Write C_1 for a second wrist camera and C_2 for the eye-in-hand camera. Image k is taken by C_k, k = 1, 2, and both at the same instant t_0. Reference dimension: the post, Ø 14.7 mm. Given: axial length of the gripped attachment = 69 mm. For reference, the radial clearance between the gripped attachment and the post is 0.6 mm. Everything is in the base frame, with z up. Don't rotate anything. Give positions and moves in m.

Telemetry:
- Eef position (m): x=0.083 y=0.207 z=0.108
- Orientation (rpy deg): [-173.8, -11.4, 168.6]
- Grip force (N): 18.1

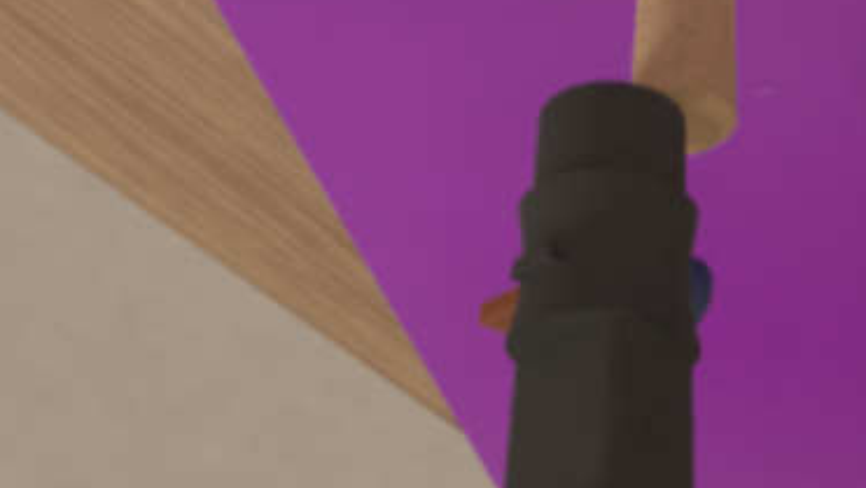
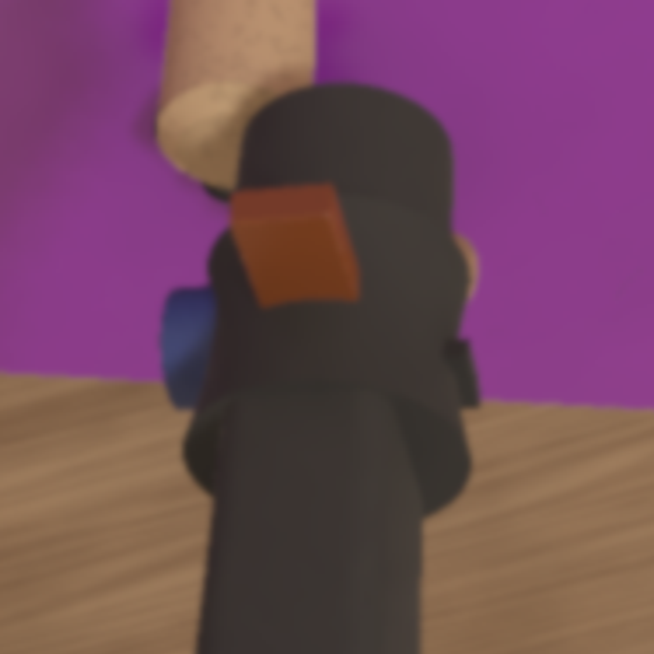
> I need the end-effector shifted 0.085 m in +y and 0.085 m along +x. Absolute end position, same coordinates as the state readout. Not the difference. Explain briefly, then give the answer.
Now at x=0.083 y=0.207 z=0.108
Move by x=0.085 y=0.085 z=0.000
x: 0.083 + 0.085 = 0.168
y: 0.207 + 0.085 = 0.292
z: 0.108 + 0.000 = 0.108
Answer: x=0.168 y=0.292 z=0.108
